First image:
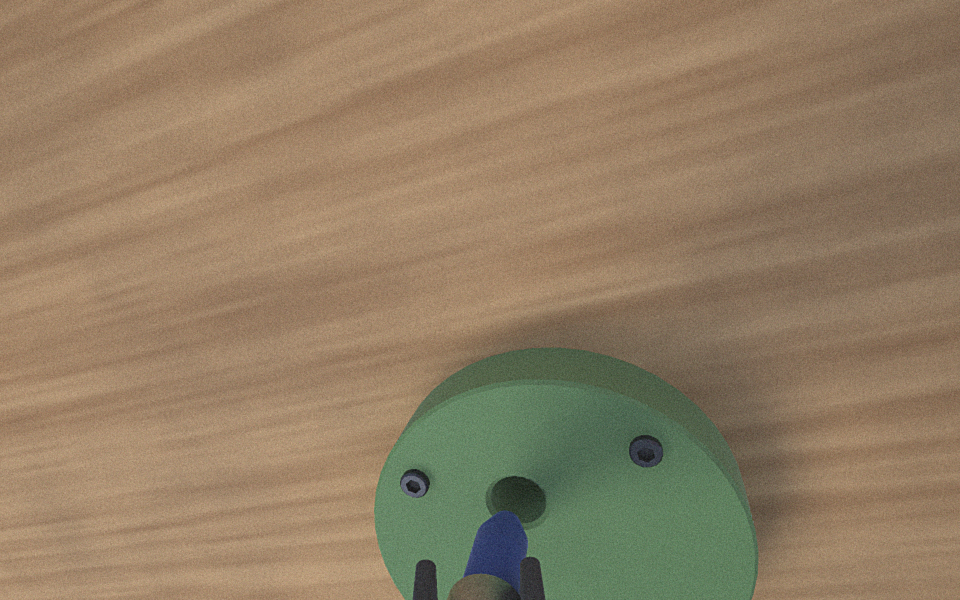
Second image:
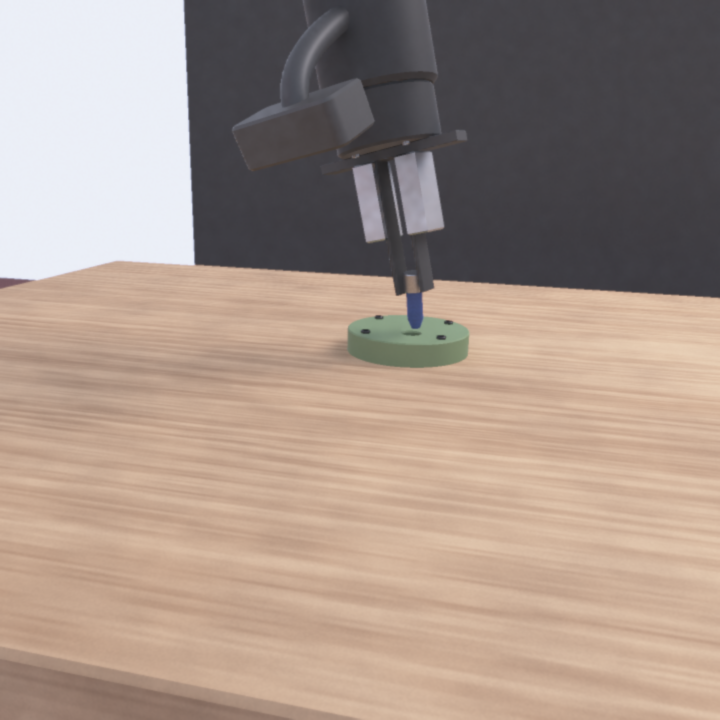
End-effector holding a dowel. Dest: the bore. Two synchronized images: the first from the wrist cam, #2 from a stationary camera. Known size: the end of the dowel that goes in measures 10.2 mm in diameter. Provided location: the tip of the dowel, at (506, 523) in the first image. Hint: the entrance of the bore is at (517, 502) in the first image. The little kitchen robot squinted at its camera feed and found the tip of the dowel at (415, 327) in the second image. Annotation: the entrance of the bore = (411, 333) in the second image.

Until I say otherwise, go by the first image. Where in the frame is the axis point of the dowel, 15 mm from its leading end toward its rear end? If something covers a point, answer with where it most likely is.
(494, 570)
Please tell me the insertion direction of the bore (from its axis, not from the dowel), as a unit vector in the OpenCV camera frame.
[0.23, -0.34, 0.91]
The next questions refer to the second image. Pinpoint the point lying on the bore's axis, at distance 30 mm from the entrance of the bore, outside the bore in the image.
(413, 286)
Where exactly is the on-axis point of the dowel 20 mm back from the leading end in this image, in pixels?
(414, 297)
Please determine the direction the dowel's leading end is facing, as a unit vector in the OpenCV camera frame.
[0.07, 0.93, 0.36]
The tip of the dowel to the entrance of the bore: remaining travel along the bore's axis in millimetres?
3.4 mm
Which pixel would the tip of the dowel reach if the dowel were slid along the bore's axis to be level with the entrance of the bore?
(415, 332)
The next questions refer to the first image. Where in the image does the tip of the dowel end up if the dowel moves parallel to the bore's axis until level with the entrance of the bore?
(509, 512)
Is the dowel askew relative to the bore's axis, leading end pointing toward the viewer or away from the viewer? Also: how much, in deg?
Away, 7 degrees
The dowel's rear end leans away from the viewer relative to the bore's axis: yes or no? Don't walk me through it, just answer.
No
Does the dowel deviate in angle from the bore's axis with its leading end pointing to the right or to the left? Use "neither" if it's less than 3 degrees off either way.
neither
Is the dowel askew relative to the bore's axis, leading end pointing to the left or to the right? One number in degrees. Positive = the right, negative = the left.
-1
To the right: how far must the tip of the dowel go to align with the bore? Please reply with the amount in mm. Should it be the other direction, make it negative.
1.2
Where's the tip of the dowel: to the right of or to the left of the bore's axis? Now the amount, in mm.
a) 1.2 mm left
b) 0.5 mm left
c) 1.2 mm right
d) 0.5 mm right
a
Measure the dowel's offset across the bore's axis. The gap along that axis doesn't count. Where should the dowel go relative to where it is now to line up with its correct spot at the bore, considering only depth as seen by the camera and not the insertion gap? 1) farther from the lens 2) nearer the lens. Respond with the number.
2
